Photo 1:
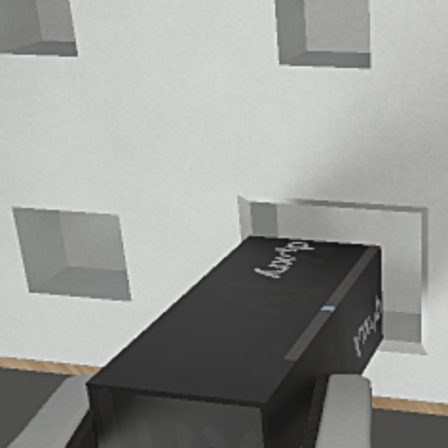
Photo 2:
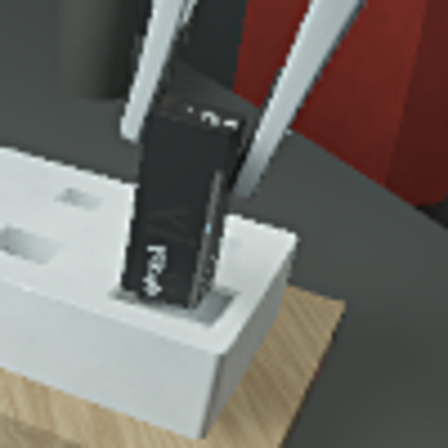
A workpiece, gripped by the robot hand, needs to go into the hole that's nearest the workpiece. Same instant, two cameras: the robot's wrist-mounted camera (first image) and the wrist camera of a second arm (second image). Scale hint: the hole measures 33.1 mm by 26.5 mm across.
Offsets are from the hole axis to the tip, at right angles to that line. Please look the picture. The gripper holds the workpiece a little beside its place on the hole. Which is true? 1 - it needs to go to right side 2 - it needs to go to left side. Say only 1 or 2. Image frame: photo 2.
1

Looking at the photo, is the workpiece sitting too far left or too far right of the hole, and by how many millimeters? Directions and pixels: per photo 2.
Too far left, 3 mm
